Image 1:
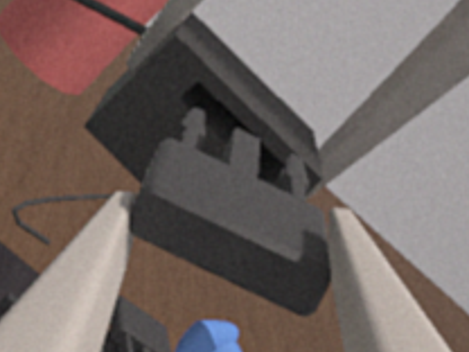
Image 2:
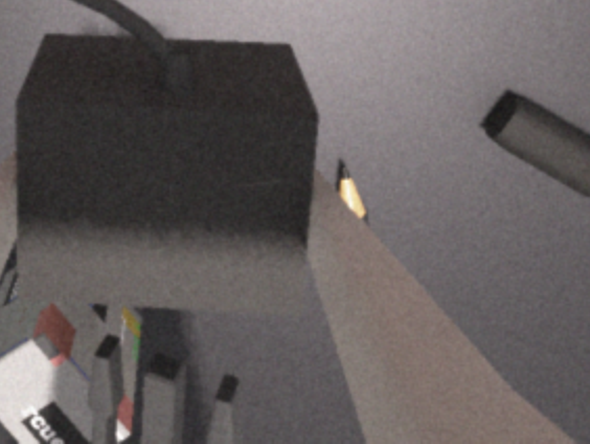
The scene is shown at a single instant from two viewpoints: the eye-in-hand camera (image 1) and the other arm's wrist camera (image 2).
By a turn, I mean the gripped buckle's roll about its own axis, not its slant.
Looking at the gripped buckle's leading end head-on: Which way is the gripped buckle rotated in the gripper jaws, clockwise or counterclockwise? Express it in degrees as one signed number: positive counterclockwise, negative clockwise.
21
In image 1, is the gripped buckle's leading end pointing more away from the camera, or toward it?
away
